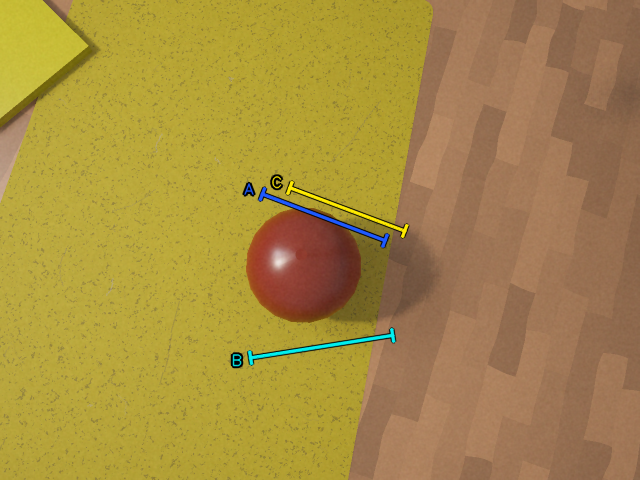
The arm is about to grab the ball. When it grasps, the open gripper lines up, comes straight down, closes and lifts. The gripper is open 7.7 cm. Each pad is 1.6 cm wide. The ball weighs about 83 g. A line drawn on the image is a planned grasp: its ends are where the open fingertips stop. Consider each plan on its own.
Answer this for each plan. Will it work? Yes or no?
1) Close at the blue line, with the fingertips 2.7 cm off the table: No
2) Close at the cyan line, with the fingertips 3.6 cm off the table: No
